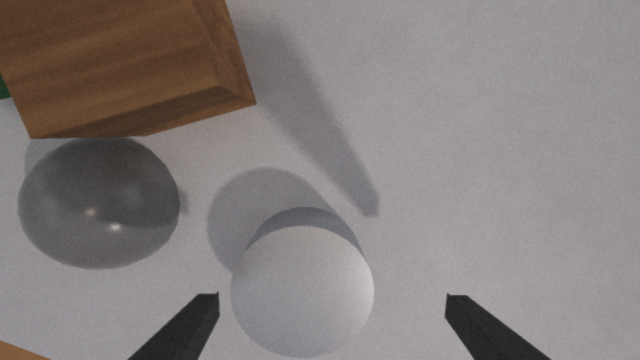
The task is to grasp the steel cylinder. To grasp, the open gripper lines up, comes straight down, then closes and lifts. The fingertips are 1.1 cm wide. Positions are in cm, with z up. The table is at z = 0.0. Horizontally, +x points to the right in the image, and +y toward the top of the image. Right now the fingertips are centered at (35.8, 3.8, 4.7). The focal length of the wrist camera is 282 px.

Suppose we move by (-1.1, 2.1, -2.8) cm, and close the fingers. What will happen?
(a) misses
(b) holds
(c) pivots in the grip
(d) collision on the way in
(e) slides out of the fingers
e

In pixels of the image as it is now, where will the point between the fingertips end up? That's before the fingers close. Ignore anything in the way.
(308, 233)

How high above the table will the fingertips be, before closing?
1.9 cm

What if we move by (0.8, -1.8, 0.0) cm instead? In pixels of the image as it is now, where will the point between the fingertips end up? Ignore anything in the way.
(350, 342)

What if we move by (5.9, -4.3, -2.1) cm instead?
(442, 353)
